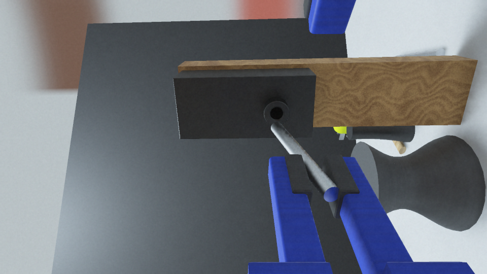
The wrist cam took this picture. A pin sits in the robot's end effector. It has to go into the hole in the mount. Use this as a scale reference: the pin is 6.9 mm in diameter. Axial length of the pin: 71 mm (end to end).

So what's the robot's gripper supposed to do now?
Swing the pin's tail end 13 deg to the left and 4 deg nearer to the camera, pivoting on its tip. Move the pin 2 mm to the right and 8 mm nearer to the camera. Then slide it straight in.

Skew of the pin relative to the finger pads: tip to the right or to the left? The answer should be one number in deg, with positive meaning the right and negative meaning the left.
-11

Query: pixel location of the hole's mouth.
[276, 113]

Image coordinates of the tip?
[276, 127]

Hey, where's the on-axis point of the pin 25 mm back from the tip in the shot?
[290, 144]

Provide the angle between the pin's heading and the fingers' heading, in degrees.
13 deg

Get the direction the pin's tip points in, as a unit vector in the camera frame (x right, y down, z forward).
[-0.21, -0.40, 0.89]

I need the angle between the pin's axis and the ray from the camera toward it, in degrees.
28 deg

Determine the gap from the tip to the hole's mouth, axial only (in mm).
2 mm

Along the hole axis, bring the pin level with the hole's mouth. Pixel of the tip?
[276, 126]
